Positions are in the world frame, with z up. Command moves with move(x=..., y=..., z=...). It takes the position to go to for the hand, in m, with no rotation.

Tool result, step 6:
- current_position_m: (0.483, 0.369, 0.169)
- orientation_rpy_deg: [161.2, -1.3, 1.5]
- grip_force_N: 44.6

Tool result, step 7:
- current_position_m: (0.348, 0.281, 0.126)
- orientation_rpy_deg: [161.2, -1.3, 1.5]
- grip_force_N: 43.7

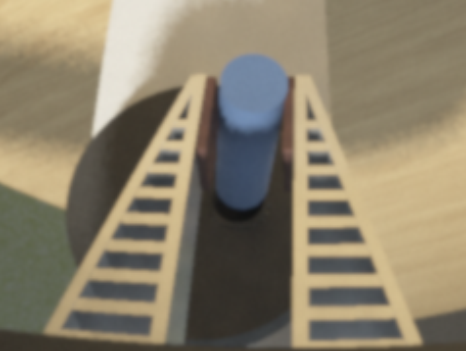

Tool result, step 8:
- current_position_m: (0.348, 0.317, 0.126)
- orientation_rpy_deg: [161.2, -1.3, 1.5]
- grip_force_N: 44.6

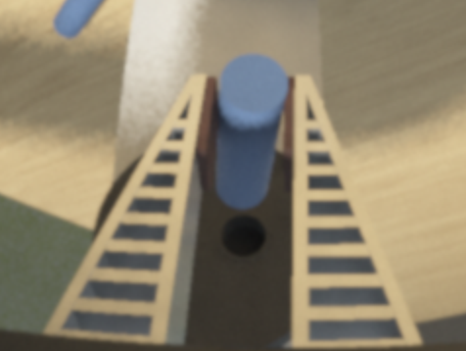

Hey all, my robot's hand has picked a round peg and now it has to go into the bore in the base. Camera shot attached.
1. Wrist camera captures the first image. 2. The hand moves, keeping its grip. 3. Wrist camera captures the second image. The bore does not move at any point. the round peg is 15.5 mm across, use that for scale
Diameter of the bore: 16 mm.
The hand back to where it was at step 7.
move(x=0.348, y=0.281, z=0.126)
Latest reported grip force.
44.6 N
